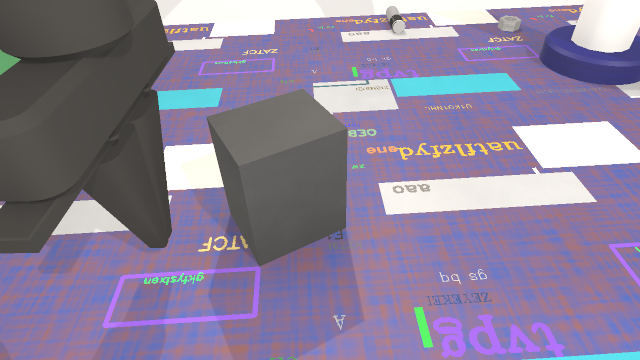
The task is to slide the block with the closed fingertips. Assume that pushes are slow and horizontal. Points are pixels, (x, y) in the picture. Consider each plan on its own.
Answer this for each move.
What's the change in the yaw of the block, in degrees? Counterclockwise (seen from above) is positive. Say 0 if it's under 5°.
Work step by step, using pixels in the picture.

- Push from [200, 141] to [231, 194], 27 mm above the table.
Center of mass: [281, 176]
Looking along the push, its line passes 27 mm right of the center of mass.
Pushing on the right turns it counterclockwise.
Answer: 36

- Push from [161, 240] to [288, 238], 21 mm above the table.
Center of mass: [281, 176]
Looking along the push, its line passes 32 mm right of the center of mass.
Pushing on the right turns it counterclockwise.
Answer: 39

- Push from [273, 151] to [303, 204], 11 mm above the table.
Center of mass: [281, 176]
Looking along the push, its line passes 11 mm left of the center of mass.
Pushing on the left turns it clockwise.
Answer: -41

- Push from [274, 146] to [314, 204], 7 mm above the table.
Center of mass: [281, 176]
Looking along the push, its line passes 17 mm left of the center of mass.
Pushing on the left turns it clockwise.
Answer: -54

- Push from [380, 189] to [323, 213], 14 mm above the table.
Center of mass: [281, 176]
Looking along the push, its line passes 18 mm left of the center of mass.
Pushing on the left turns it clockwise.
Answer: -28

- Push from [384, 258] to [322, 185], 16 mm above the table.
Center of mass: [281, 176]
Looking along the push, its line passes 25 mm right of the center of mass.
Pushing on the right turns it counterclockwise.
Answer: 50

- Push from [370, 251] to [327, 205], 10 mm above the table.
Center of mass: [281, 176]
Looking along the push, its line passes 21 mm right of the center of mass.
Pushing on the right turns it counterclockwise.
Answer: 39
